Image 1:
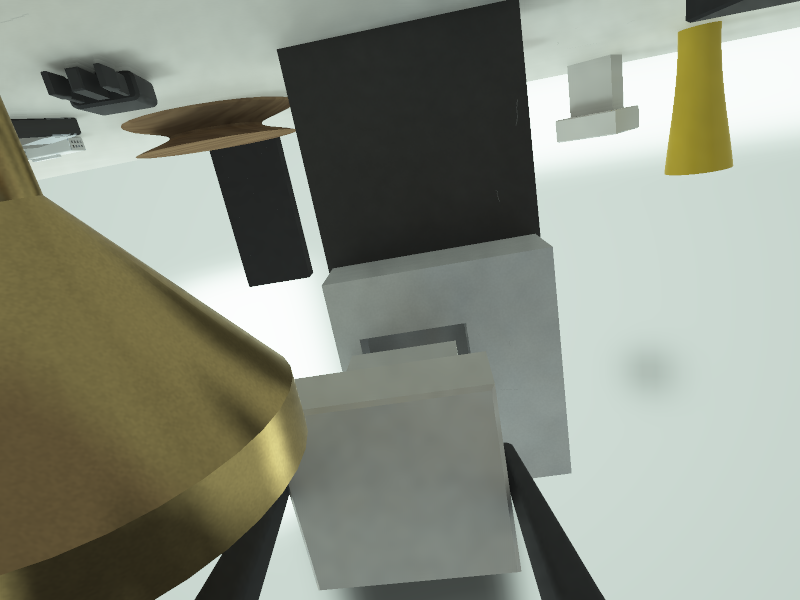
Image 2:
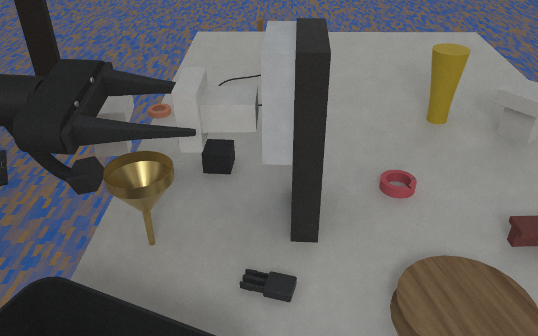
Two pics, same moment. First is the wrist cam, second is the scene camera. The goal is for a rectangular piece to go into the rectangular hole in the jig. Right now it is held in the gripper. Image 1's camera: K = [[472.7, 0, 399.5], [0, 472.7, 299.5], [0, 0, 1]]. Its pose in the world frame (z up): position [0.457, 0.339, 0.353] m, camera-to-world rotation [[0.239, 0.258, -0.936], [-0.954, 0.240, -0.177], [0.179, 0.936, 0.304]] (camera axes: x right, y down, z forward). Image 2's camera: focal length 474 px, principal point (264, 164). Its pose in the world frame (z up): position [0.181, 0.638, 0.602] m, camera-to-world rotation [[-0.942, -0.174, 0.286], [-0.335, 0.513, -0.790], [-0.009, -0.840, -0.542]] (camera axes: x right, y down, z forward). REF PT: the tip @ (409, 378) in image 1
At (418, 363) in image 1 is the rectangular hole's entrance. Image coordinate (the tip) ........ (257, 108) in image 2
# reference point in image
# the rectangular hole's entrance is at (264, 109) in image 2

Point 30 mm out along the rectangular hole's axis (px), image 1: (419, 405)
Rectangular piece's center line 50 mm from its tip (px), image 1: (401, 466)
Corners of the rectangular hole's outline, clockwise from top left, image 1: (359, 339), (466, 322), (475, 386), (373, 401)
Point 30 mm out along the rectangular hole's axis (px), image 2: (228, 108)
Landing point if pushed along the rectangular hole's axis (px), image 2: (264, 108)
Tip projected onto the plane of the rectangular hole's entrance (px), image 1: (409, 371)

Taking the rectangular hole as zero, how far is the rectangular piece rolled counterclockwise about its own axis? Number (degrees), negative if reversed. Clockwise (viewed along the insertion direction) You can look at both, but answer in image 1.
0

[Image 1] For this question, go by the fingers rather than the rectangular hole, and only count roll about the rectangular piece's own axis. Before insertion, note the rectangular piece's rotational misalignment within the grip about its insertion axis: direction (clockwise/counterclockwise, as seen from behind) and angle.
Counterclockwise, 11°

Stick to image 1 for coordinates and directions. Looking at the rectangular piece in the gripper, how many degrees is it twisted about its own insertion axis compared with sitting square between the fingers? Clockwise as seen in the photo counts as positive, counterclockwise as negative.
-11°

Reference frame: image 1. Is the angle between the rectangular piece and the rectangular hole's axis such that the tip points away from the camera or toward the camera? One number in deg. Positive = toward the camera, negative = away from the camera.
-1

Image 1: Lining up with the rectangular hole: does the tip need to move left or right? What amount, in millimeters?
Right, 3 mm

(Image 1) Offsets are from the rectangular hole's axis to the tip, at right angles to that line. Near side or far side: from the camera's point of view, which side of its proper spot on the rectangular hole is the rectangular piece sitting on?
Far side

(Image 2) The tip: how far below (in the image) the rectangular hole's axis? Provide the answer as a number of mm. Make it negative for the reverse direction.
-1

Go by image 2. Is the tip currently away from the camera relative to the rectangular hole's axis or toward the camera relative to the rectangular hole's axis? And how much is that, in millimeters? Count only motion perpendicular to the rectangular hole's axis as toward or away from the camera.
Toward, 5 mm

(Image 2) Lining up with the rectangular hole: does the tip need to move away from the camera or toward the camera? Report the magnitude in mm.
Away, 5 mm
